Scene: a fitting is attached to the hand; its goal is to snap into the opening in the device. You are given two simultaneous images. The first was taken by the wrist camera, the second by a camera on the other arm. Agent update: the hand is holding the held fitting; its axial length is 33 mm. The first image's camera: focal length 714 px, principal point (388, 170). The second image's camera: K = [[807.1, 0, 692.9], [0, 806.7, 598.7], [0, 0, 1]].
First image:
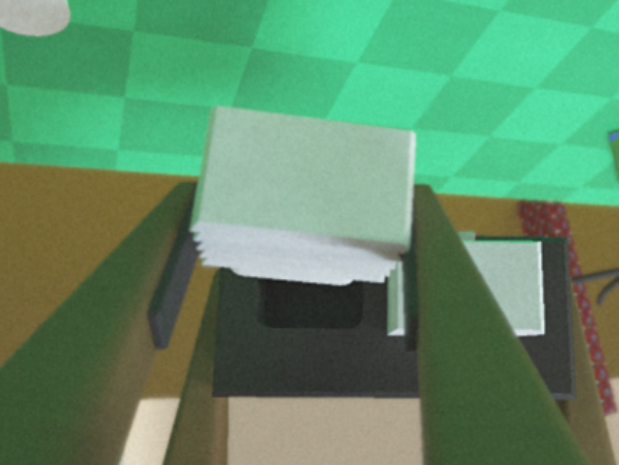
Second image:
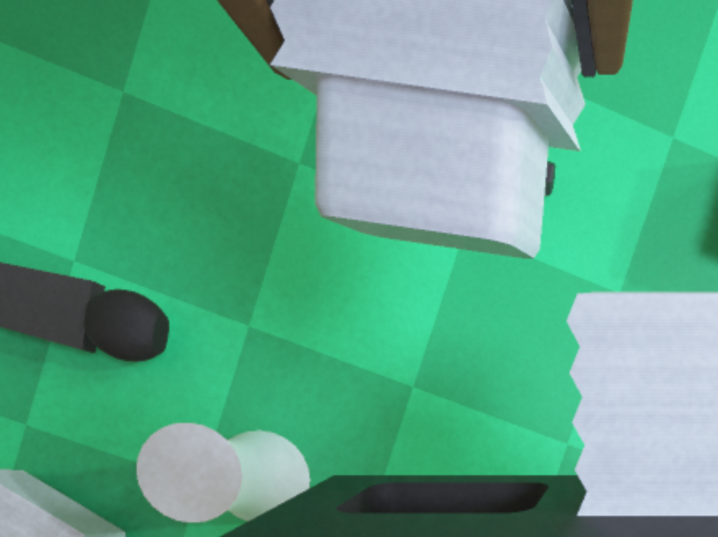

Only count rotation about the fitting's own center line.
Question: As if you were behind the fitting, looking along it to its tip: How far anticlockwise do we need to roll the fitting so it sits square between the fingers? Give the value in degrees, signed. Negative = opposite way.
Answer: 3

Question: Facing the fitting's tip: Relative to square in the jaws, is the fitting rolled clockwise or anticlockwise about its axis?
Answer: Anticlockwise
